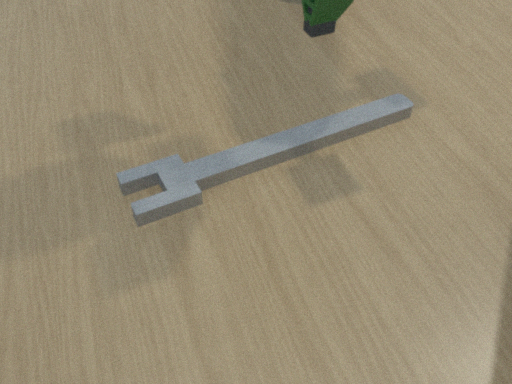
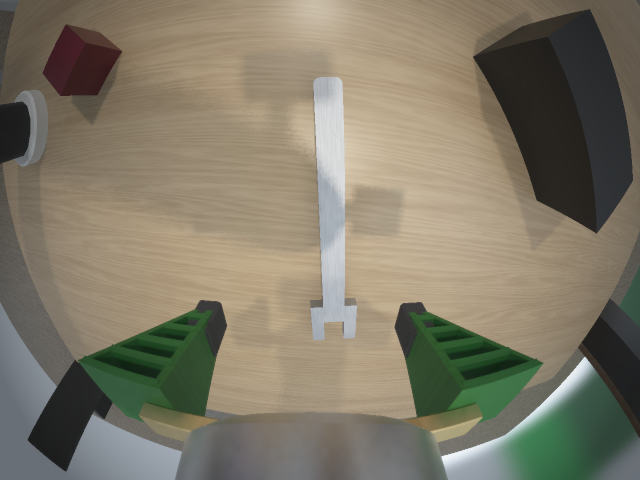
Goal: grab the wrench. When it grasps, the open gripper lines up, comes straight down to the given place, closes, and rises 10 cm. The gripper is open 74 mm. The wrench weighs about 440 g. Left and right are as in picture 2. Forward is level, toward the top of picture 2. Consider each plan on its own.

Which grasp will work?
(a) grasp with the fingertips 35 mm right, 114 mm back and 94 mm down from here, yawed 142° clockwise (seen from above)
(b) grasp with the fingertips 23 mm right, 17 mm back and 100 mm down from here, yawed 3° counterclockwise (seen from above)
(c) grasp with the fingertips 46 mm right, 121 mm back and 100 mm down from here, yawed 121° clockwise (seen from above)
(b)

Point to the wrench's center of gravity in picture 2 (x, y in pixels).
(332, 244)
